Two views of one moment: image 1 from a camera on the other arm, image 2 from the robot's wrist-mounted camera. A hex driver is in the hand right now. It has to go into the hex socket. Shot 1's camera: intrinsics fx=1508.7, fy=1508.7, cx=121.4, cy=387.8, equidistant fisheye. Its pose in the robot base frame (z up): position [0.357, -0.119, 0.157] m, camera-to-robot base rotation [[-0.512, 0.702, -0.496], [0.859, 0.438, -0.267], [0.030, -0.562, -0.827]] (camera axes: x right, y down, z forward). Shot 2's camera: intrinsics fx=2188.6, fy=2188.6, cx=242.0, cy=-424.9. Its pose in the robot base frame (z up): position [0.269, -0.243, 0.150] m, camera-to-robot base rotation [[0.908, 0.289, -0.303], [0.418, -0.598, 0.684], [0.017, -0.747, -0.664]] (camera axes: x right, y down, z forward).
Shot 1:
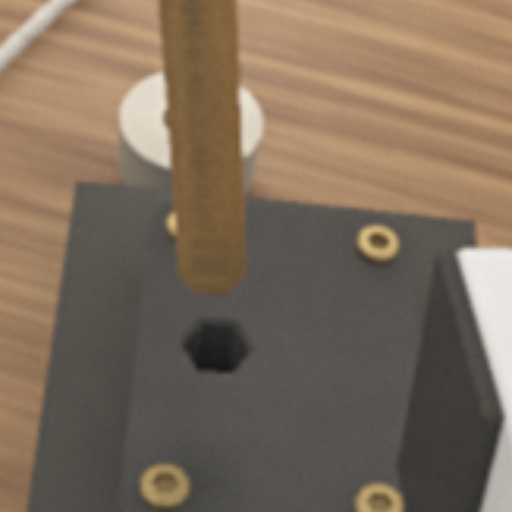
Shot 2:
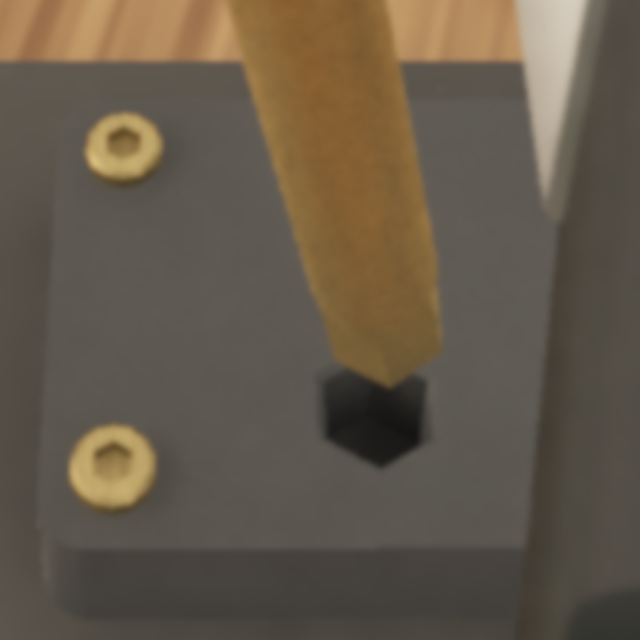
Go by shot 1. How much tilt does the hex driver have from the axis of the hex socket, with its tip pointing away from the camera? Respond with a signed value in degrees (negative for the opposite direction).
-9
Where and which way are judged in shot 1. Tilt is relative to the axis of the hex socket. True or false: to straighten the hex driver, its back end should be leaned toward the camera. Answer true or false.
true
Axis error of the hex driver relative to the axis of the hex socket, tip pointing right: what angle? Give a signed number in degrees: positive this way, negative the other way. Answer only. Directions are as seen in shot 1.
+8
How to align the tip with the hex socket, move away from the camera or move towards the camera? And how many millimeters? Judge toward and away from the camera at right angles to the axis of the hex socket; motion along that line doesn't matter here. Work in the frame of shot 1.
0.2 mm towards
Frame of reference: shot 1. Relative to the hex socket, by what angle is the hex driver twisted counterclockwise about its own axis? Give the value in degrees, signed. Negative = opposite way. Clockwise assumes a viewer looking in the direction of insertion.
0
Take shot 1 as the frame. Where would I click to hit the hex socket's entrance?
(216, 345)
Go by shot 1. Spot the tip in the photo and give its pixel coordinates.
(212, 277)
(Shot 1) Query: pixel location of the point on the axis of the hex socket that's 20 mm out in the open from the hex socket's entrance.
(229, 251)
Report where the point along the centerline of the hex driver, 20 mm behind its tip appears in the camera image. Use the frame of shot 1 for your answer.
(206, 150)
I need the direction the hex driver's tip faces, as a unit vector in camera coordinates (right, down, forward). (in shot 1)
[0.08, 0.70, 0.71]
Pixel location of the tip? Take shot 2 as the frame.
(387, 329)
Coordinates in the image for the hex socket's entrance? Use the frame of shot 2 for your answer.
(378, 406)
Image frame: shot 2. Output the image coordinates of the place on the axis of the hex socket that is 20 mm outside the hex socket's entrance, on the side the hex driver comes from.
(394, 262)
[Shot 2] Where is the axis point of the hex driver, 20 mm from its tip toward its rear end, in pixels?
(357, 205)
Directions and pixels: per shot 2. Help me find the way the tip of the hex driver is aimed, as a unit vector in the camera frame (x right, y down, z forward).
[0.15, 0.65, 0.75]
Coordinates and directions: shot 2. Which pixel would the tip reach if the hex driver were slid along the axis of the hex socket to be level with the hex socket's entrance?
(375, 427)
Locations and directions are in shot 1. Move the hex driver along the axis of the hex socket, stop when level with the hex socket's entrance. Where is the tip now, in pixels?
(204, 343)
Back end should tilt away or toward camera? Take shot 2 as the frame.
away
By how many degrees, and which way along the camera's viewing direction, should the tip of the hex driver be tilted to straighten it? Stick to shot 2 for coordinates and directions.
9° toward the camera
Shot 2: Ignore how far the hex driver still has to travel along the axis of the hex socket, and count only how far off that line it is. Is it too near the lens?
Yes
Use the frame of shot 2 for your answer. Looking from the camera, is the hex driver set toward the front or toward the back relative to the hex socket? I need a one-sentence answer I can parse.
It is set toward the front.
